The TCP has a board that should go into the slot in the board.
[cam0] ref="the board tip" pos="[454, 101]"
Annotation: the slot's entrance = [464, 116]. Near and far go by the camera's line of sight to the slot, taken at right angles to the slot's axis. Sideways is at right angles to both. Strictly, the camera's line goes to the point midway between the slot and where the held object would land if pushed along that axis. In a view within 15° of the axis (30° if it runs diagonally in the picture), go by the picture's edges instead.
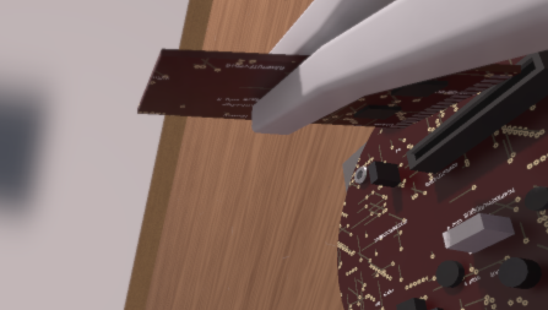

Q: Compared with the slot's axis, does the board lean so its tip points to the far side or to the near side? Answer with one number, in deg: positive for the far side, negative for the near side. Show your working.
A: If it were straight, the board would be seen about 55° from end-on
It's seen about 56° from end-on
Its rear end leans 56 - 55 = 1° to the far side, so its tip points to the near side
Answer: -1

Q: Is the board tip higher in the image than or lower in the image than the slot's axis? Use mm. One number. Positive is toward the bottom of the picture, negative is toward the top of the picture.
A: -3.0

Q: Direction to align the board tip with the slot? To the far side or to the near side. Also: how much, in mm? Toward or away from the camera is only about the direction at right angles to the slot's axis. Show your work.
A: Tip at [454, 101], slot at [464, 116]
Gap along the axis ≈ 9.4 mm
Pushed straight in, it lands at [496, 107]
Its miss has a component of 25.4 px to the near side
Scale that way ≈ 3.26 px/mm
Offset = 25.4 / 3.26 = 7.8 mm
Answer: Far side, 7.8 mm

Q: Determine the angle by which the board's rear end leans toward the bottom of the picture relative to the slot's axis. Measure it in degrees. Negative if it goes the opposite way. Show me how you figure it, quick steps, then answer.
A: Tip at [454, 101]
50 mm back along its center line: [231, 89]
If it were straight, that would be at [237, 67]
The difference has a component of 22.9 px toward the bottom of the picture
At about 4.59 px/mm, that's 22.9 / 4.59 = 5.0 mm
Its rear end leans asin(5.0 / 50) = 6° that way, so its tip points toward the top of the picture
Answer: +6

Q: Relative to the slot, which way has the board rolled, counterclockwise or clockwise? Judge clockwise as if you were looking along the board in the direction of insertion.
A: Clockwise

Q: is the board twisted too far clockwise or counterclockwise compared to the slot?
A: clockwise

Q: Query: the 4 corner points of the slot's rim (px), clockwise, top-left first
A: [412, 153], [530, 60], [533, 68], [413, 160]

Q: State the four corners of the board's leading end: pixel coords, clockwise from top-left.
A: [404, 122], [521, 65], [521, 72], [404, 128]
